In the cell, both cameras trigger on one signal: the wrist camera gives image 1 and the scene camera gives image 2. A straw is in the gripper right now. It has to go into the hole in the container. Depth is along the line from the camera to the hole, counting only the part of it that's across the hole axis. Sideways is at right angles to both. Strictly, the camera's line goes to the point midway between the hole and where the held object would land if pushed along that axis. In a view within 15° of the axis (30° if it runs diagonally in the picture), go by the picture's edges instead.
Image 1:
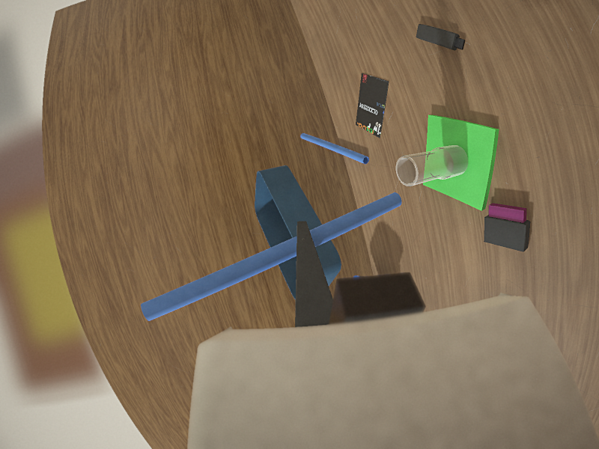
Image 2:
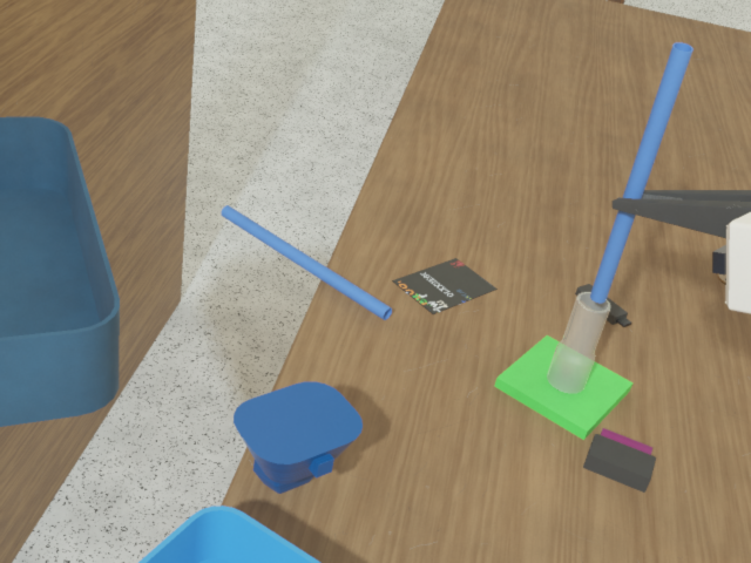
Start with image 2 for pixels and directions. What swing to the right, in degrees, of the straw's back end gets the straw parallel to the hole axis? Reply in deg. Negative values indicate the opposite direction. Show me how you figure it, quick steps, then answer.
Tip at (598, 297)
50 mm back along its center line: (623, 223)
If it were straight, that would be at (626, 218)
The difference has a component of 1.3 px to the left
At about 2.03 px/mm, that's 1.3 / 2.03 = 0.6 mm
Its back end leans asin(0.6 / 50) = 1° that way, so its tip points to the right
Answer: +1
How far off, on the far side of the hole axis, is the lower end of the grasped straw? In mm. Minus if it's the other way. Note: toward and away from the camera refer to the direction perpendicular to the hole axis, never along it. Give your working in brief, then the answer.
Image 2: tip at (598, 297), hole at (593, 301)
Image 1: tip at (396, 199), hole at (406, 171)
Let g be the gap along the axis, d the offset away from image 2's camera, and s the offset to the right in image 2
s ≈ 1.4 mm
In image 2 it looks 3.0 mm out along the axis: 0.85 g + 0.53 d = 3.0
In image 1 it looks 15.0 mm across the axis (down is positive): -0.99 d + 0.15 s = 15.0
Solving: g = 12.8 mm, d = -14.9 mm
Answer: -14.9
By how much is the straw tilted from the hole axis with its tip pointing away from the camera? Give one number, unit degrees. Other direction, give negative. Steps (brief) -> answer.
If it were straight, the straw would be seen about 58° from end-on
It's seen about 51° from end-on
Its back end leans 58 - 51 = 7° nearer to the camera, so its tip points further from the camera
Answer: +7
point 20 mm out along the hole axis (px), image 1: (382, 176)
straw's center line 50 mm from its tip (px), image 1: (326, 232)
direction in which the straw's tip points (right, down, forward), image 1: [0.87, -0.37, 0.32]
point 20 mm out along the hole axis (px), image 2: (604, 272)
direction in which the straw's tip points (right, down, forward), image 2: [-0.10, 0.75, 0.65]
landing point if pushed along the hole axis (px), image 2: (591, 316)
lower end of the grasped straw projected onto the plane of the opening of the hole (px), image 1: (410, 194)
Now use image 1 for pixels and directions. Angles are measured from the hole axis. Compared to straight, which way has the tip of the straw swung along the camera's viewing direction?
Toward the camera
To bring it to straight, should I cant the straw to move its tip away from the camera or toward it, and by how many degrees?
Tip away from the camera, 2°
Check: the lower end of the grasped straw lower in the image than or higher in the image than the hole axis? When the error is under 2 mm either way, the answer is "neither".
lower
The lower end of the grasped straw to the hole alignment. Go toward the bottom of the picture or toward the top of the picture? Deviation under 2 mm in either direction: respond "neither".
up
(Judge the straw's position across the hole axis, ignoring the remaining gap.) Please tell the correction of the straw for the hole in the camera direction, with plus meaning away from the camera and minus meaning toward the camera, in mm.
-1.8 mm
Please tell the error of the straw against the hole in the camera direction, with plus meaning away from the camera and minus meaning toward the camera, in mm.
+1.8 mm
